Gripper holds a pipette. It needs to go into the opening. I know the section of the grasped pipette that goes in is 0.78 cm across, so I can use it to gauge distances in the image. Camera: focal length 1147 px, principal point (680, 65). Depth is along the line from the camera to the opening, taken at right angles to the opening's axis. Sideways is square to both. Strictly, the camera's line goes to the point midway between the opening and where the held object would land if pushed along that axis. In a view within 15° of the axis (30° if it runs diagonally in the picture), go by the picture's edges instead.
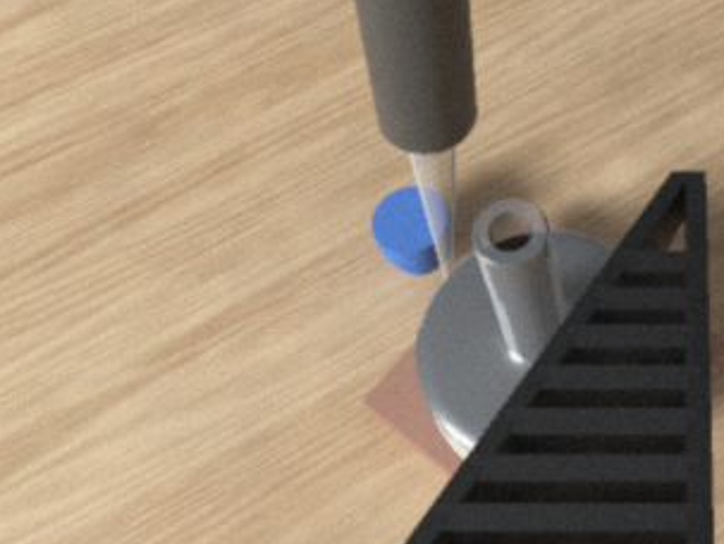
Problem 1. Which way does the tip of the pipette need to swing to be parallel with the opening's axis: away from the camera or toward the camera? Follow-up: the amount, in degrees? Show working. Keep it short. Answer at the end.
If it were straight, the pipette would be seen about 26° from end-on
It's seen about 26° from end-on
Its upper end leans 26 - 26 = 0°
Final answer: 0 deg
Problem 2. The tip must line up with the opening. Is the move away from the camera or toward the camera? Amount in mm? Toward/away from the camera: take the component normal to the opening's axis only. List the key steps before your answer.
Tip at (449, 276), opening at (510, 231)
Gap along the axis ≈ 16.5 mm
Pushed straight in, it lands at (463, 312)
Its miss has a component of 61.0 px toward the camera
Scale that way ≈ 4.73 px/mm
Offset = 61.0 / 4.73 = 12.9 mm
Final answer: away, 12.9 mm
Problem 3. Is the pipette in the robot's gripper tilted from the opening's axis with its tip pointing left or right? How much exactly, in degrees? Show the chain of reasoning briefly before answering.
Tip at (449, 276)
50 mm back along its center line: (428, 118)
If it were straight, that would be at (390, 129)
The difference has a component of 39.6 px right
At about 7.34 px/mm, that's 39.6 / 7.34 = 5.4 mm
Its upper end leans asin(5.4 / 50) = 6° that way, so its tip points left
Final answer: left, 6 deg
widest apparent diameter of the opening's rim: 46 px
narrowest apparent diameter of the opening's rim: 40 px
